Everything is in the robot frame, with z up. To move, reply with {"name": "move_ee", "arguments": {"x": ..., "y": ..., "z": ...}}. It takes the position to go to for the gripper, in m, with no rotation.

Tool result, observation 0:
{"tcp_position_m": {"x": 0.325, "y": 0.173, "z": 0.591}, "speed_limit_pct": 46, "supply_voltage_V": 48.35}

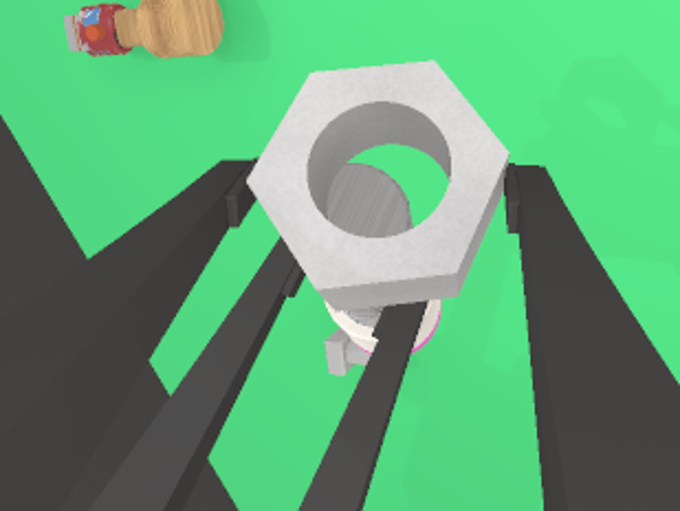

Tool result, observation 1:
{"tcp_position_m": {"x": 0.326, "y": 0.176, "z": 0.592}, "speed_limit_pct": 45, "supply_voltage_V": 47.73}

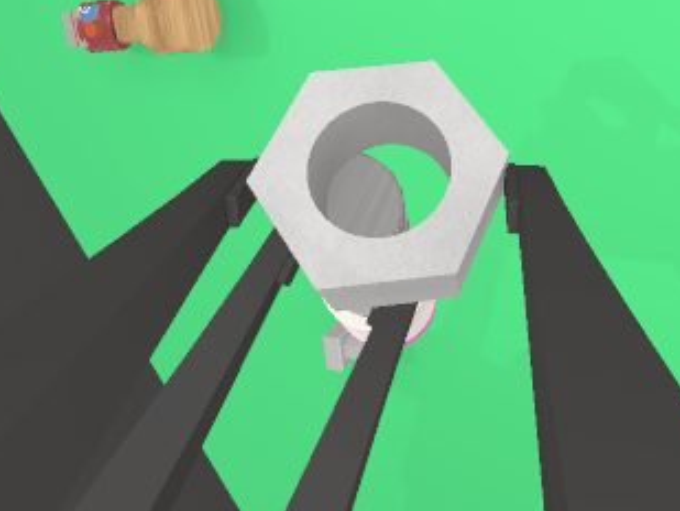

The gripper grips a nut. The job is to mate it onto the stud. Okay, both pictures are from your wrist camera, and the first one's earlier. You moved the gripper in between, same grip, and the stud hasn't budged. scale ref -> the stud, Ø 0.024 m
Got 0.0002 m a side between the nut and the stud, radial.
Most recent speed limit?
45%

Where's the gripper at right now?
{"x": 0.326, "y": 0.176, "z": 0.592}

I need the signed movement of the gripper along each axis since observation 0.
{"x": 0.001, "y": 0.003, "z": 0.001}
